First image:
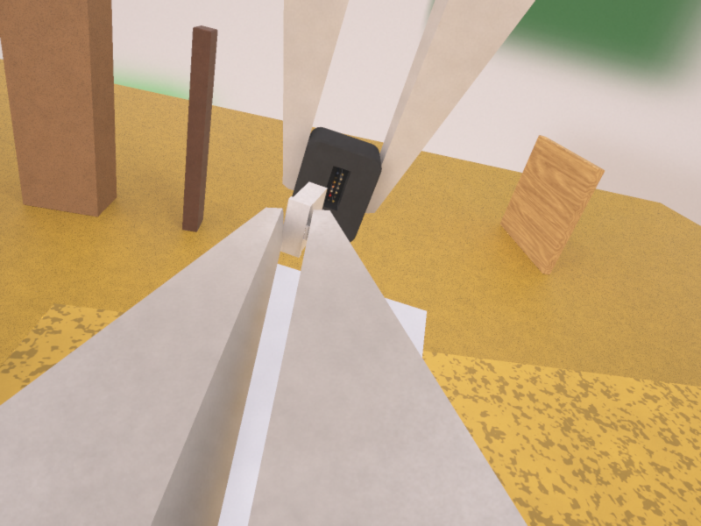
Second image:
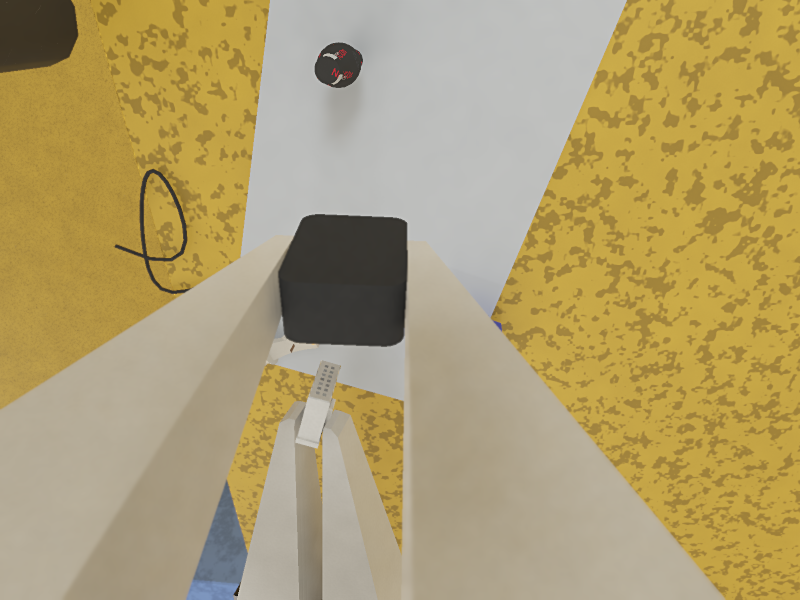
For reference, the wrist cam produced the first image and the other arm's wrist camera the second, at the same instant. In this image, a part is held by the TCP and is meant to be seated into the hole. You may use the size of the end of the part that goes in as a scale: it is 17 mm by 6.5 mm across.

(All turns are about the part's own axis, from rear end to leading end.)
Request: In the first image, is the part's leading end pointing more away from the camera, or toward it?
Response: Away

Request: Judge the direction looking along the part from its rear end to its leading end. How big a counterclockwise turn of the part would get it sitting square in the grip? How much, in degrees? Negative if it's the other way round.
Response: 12

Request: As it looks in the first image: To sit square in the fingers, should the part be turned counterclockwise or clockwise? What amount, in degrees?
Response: 12 deg counterclockwise
